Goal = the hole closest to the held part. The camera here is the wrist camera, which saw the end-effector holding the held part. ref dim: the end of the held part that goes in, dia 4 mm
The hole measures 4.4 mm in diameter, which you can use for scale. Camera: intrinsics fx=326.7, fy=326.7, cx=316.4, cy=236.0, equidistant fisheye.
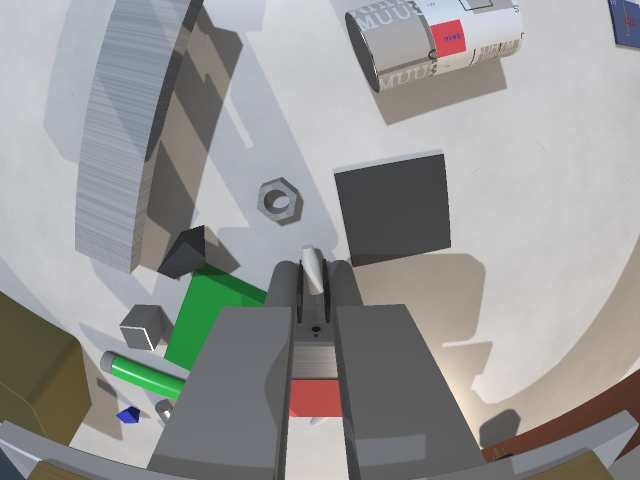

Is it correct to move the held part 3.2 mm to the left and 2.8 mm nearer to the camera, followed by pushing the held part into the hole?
No. Tilt the held part's rear end 9.7 deg to the right and 4.2 deg nearer to the camera, pivoting on its leading end. Then make that move, and guide it straight in.
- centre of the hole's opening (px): [316, 329]
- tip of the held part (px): [322, 322]
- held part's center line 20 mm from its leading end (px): [315, 286]
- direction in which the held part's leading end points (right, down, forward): [0.18, 0.93, 0.33]
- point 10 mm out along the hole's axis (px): [315, 312]
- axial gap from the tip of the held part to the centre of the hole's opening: 2.1 mm
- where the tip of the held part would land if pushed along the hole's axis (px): [322, 325]
